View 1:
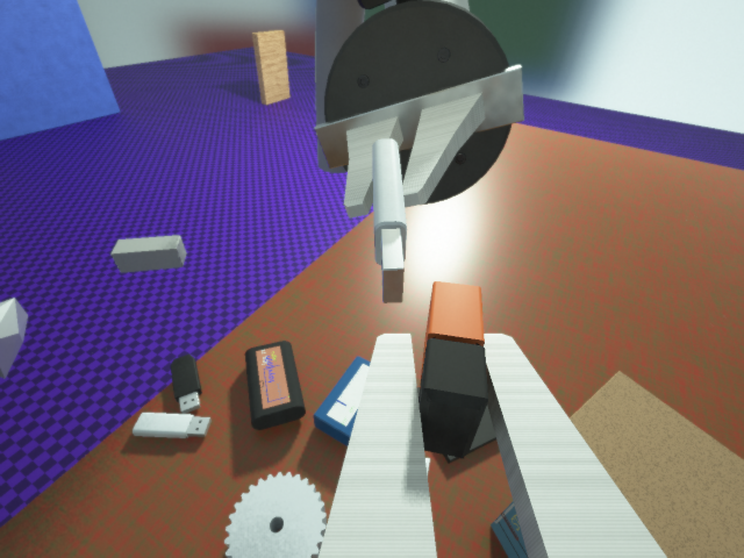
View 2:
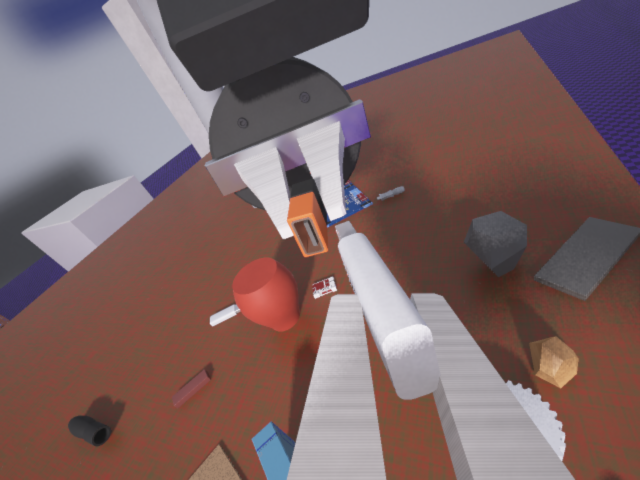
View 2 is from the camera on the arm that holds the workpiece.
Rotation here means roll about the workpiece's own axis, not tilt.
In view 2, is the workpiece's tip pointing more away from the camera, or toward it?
Away

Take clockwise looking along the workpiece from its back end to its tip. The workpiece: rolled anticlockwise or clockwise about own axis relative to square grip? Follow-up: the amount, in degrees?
18° anticlockwise

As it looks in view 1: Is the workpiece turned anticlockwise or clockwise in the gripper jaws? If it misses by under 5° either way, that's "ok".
Clockwise

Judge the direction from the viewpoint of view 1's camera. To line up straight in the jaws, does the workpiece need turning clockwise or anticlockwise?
Anticlockwise
